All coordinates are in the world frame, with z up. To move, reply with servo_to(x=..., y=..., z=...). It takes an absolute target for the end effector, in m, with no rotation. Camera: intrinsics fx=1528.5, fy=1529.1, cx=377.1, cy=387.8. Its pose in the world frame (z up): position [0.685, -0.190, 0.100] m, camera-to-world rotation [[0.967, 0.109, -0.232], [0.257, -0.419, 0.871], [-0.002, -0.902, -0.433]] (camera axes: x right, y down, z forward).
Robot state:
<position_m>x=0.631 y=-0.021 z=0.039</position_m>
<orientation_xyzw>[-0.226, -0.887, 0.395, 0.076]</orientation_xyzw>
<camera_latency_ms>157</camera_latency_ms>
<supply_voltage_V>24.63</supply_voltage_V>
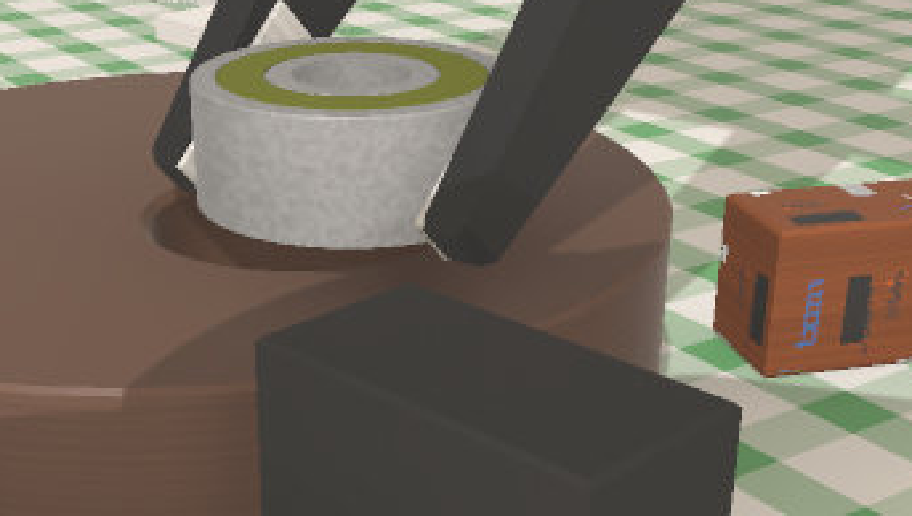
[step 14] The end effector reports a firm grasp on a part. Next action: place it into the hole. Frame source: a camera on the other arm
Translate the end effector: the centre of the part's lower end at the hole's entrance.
servo_to(x=0.622, y=-0.016, z=0.034)
